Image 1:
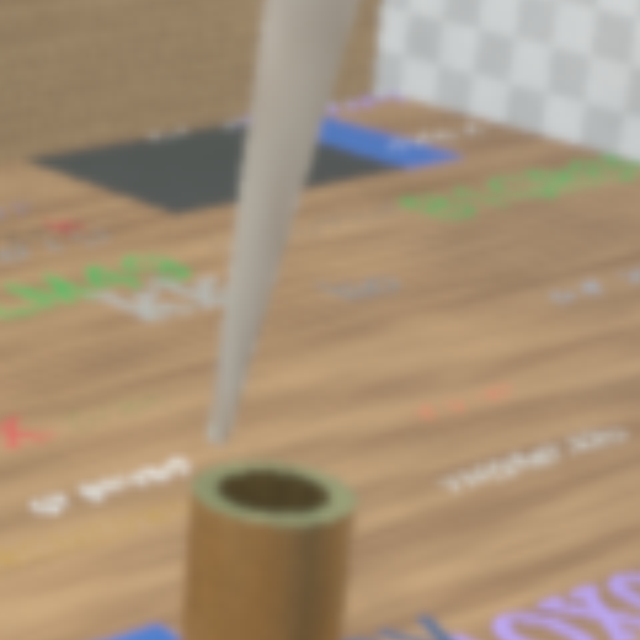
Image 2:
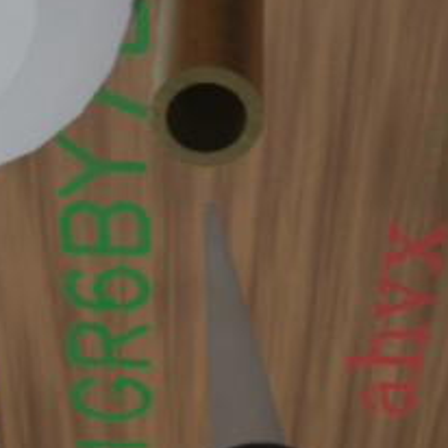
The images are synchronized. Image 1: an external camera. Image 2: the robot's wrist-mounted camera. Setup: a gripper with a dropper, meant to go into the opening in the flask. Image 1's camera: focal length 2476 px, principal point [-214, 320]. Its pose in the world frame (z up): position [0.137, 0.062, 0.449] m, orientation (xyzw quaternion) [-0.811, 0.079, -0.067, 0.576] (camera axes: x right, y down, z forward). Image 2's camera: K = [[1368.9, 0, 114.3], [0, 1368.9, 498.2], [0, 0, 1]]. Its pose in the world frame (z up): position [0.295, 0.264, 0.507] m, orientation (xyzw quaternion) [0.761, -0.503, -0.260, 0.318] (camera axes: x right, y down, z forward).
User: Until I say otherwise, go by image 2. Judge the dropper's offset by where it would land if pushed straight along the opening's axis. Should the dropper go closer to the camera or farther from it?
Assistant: Closer
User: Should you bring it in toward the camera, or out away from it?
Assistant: In toward the camera
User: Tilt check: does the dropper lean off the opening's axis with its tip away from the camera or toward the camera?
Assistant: away
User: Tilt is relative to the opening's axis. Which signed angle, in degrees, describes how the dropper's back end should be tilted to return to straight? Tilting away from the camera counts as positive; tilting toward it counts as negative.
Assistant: +3°
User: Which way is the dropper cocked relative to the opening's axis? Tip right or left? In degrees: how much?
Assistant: left, 7 degrees
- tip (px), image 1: [217, 440]
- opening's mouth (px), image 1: [273, 491]
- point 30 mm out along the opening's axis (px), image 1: [305, 127]
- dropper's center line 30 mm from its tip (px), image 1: [296, 69]
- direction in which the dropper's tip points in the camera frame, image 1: [-0.12, 0.91, 0.39]
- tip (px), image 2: [210, 207]
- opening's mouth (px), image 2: [206, 118]
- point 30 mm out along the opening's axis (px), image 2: [196, 289]
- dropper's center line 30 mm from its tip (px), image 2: [236, 378]
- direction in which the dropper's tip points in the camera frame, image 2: [-0.04, -0.71, 0.70]
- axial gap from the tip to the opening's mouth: 6.4 mm
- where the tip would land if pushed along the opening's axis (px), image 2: [211, 174]
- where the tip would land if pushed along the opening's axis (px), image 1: [211, 515]
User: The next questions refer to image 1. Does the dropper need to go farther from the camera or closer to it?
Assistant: Farther from the camera, by 6.0 mm.
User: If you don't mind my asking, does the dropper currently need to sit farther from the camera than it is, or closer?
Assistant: farther
